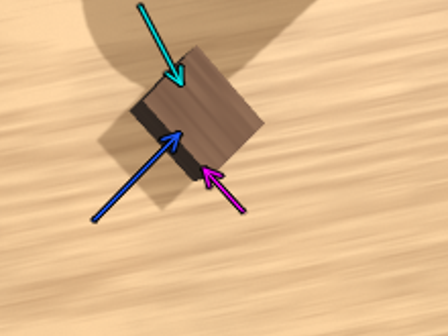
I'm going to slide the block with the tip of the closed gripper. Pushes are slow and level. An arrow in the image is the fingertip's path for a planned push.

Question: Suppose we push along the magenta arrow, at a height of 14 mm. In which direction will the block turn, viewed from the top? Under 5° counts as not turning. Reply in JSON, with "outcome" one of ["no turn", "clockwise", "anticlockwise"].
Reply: {"outcome": "clockwise"}
